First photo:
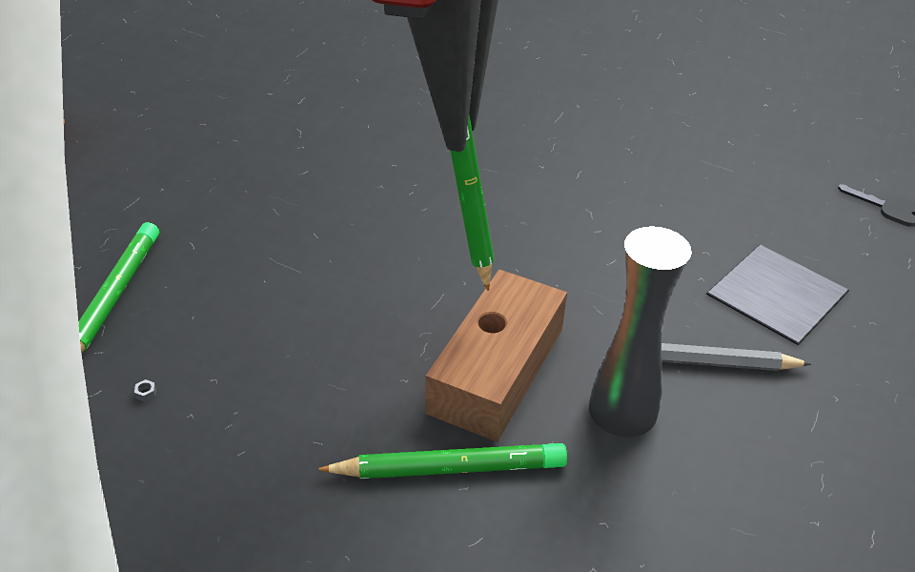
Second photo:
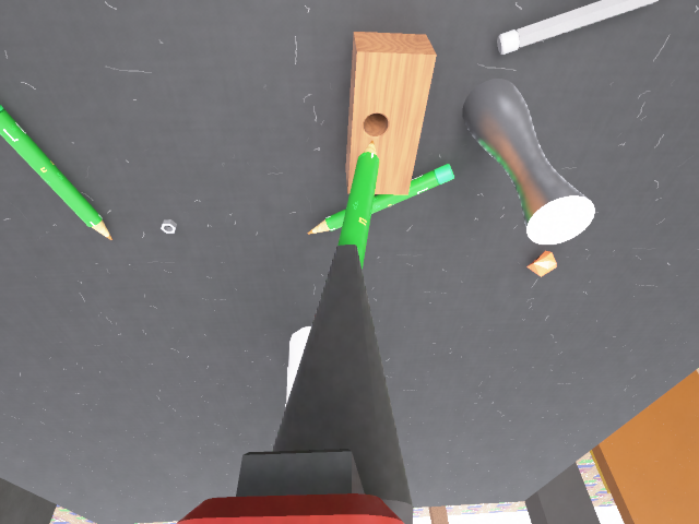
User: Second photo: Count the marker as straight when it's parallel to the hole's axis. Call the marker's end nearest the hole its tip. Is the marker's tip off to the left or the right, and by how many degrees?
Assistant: The right, 11°

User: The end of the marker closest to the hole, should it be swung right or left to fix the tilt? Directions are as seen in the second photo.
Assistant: It should be swung left.

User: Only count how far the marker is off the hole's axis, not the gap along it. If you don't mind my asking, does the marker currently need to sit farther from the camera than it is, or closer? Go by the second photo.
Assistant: farther

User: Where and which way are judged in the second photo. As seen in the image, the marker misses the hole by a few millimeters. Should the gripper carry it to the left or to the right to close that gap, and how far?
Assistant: To the right, 3.4 mm

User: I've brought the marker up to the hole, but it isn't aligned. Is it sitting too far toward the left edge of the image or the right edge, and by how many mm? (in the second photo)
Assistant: The left edge, 3.4 mm

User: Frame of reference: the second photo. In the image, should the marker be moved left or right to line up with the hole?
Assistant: Right
